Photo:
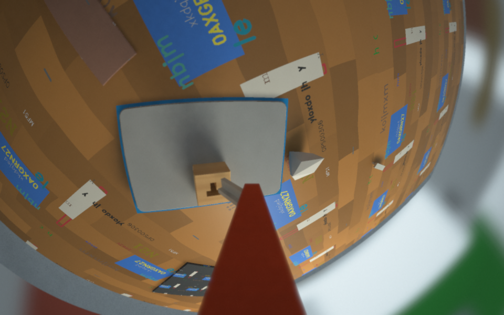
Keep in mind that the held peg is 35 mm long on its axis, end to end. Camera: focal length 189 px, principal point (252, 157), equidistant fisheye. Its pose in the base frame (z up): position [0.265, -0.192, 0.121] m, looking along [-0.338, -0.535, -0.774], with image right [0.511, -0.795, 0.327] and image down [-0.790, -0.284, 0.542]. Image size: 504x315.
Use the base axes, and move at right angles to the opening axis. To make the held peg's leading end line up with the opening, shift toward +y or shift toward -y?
+y
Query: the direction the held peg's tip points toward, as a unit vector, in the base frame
[-0.38, 0.20, -0.90]
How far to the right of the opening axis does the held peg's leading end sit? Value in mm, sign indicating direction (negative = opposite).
7
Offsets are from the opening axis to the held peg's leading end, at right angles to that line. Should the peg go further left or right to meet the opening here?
left
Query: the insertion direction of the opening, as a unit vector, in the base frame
[-0.22, -0.11, -0.97]
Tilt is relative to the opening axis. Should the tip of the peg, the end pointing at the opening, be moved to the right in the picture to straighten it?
Yes
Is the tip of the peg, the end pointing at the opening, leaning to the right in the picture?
No
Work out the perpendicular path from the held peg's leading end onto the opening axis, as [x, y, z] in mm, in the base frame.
[-7.5, 2.2, 1.4]
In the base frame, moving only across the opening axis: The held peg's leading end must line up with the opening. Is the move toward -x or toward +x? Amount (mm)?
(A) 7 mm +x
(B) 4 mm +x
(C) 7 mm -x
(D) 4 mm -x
C
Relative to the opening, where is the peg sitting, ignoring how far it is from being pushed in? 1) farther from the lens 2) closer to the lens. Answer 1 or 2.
2
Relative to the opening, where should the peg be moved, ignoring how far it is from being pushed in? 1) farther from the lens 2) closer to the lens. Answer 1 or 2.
1
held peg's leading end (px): (223, 184)
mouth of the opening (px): (213, 189)
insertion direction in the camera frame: [-0.34, -0.33, 0.88]
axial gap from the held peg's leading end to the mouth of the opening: 6 mm
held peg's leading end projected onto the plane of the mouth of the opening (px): (221, 180)
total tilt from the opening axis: 20°
